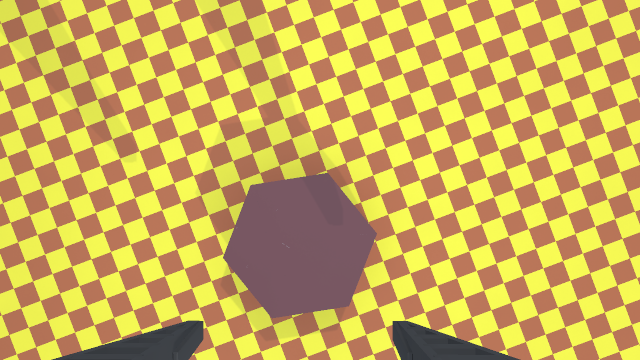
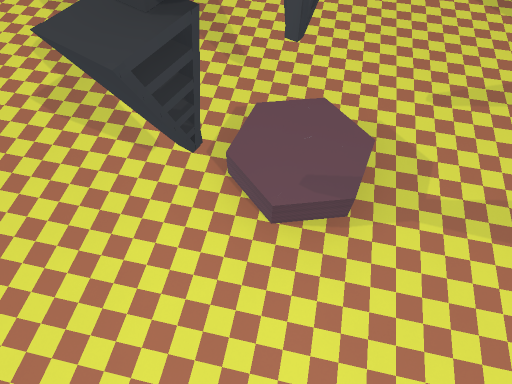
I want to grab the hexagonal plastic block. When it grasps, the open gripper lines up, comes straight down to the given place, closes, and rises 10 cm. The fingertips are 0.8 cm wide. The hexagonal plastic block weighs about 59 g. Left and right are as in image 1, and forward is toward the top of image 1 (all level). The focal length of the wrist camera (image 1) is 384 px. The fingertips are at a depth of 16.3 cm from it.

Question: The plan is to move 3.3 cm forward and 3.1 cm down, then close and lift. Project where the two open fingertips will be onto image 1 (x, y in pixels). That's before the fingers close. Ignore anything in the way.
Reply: (222, 241) and (380, 241)

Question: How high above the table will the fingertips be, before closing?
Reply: 1.1 cm

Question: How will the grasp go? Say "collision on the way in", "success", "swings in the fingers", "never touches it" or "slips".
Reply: success
